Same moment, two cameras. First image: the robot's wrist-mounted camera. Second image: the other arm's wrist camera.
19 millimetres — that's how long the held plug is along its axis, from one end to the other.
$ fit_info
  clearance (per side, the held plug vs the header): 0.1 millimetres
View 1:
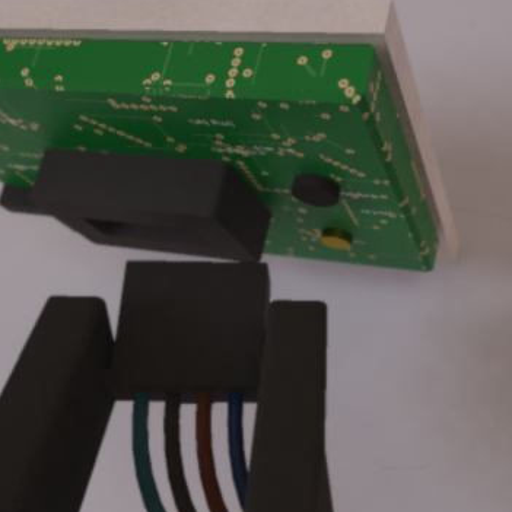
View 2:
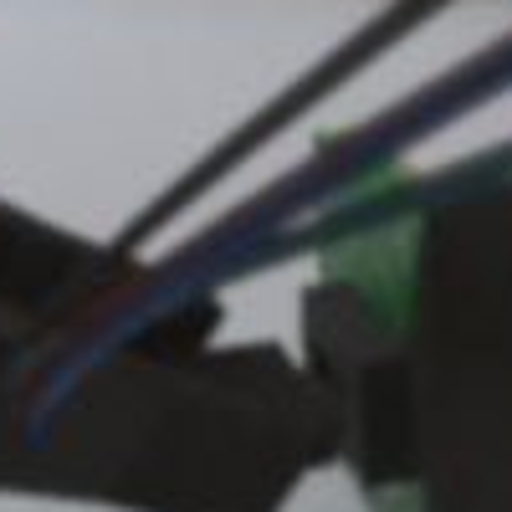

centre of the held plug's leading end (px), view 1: [200, 271]
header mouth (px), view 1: [147, 232]
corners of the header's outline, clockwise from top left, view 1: [80, 217], [195, 229], [213, 247], [104, 234]
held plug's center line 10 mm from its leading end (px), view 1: [194, 335]
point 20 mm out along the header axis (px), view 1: [112, 355]
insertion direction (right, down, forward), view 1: [0.21, -0.95, 0.24]
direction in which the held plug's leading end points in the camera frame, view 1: [0.02, -0.91, 0.41]
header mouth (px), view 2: [328, 382]
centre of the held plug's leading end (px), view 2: [307, 400]
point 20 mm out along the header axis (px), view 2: [191, 403]
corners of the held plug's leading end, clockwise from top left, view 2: [279, 338], [345, 425], [336, 467], [271, 377]
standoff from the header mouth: 6.4 mm
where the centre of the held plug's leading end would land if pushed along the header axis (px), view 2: [353, 393]
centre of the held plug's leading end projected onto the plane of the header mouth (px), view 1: [211, 230]
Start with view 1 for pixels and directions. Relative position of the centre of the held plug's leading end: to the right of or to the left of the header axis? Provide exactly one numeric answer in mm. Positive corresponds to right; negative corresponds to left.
9.0
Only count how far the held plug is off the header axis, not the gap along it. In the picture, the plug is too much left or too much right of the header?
Too much right
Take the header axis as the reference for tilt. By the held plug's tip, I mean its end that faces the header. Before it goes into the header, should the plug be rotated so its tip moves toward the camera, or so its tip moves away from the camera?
It should be rotated so its tip moves toward the camera.
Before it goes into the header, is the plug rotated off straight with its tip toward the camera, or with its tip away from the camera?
It's rotated with its tip away from the camera.
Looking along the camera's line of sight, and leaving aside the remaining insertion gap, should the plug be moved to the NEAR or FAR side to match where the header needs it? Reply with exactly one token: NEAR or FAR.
FAR
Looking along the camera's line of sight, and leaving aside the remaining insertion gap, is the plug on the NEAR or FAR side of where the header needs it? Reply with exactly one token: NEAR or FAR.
NEAR
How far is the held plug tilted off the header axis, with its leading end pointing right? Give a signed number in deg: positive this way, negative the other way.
-8
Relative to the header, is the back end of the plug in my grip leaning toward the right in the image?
Yes
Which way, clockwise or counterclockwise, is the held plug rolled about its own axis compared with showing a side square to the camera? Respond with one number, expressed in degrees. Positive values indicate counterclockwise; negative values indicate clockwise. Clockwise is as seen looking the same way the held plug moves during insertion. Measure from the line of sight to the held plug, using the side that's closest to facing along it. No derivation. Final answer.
11
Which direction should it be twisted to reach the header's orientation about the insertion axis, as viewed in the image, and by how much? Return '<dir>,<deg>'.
counterclockwise,15
